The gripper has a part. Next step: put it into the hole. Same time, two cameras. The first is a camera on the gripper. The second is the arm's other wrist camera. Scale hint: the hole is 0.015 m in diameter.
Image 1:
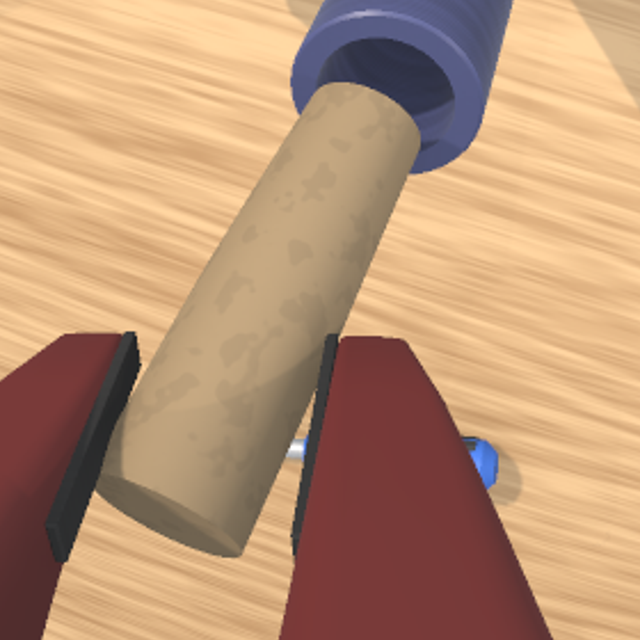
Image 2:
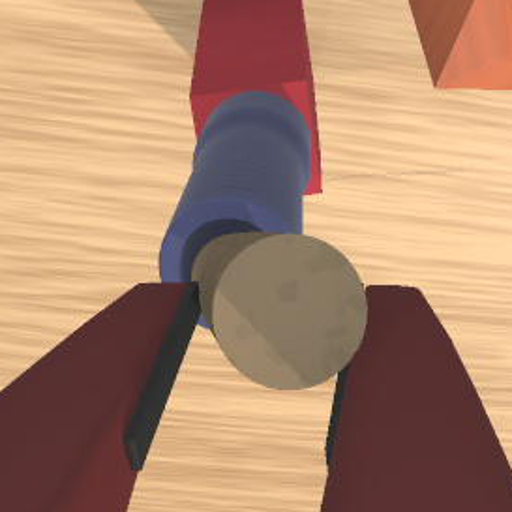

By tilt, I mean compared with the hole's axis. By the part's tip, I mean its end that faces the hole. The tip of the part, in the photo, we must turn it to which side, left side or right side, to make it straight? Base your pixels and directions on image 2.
right
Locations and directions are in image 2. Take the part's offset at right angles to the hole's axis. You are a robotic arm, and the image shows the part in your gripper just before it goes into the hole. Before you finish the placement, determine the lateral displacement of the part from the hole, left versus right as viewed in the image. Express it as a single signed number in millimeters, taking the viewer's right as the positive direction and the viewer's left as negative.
+1.0 mm
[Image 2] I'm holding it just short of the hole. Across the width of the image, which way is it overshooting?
To the right.
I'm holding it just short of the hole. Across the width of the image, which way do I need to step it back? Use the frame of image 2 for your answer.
To the left.
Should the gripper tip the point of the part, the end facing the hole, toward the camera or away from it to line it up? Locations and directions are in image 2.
Toward the camera
